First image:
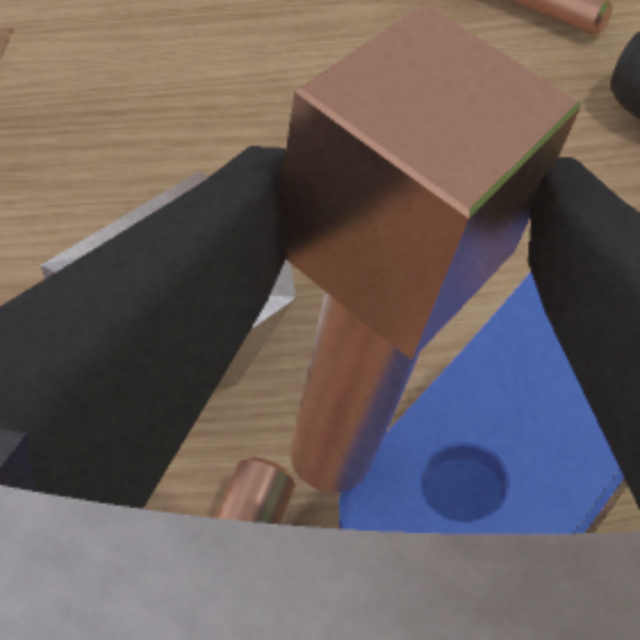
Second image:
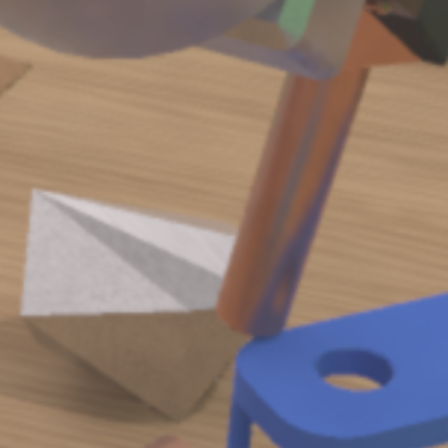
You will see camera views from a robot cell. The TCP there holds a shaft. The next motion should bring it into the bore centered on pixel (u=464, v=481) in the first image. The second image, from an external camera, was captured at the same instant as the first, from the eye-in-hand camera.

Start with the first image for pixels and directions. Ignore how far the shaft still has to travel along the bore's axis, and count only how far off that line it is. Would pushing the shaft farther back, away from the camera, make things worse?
Yes
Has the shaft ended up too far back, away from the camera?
Yes
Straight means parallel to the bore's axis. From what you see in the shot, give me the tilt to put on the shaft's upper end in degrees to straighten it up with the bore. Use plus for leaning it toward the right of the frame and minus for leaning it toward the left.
-10°
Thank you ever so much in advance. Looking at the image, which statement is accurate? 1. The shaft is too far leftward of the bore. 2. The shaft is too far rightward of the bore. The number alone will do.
1
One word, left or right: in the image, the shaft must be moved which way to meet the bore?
right
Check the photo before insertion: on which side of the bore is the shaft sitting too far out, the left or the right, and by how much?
The left, 25.1 mm
